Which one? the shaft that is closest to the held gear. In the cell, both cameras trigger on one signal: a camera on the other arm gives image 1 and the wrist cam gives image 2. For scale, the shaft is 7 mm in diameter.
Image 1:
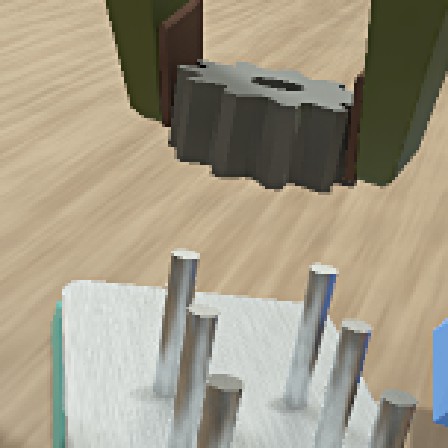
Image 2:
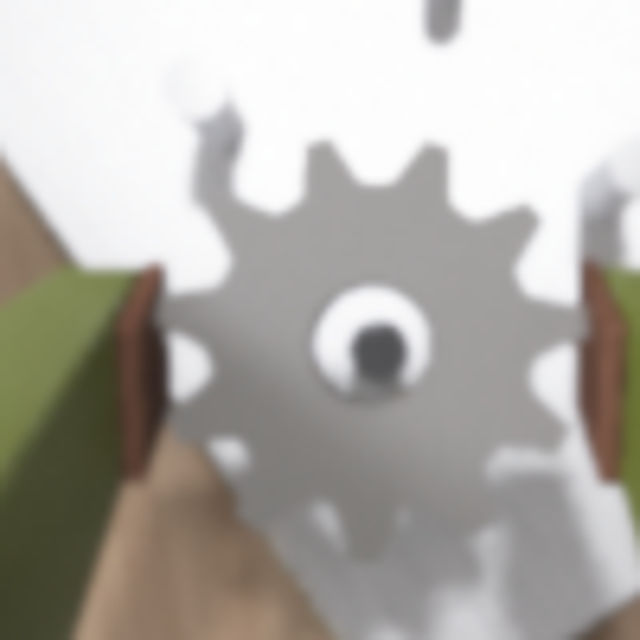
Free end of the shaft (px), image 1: [225, 382]
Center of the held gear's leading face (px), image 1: [263, 162]
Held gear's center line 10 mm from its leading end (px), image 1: [274, 99]
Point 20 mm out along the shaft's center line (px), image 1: [243, 280]
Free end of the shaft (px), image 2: [379, 349]
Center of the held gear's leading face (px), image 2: [372, 345]
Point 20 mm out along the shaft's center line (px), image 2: [379, 351]
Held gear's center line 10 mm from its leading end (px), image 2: [371, 345]
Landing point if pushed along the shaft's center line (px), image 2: [373, 344]
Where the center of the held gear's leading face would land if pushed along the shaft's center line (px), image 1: [224, 380]

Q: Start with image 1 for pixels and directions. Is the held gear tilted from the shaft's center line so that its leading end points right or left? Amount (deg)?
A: 0 degrees
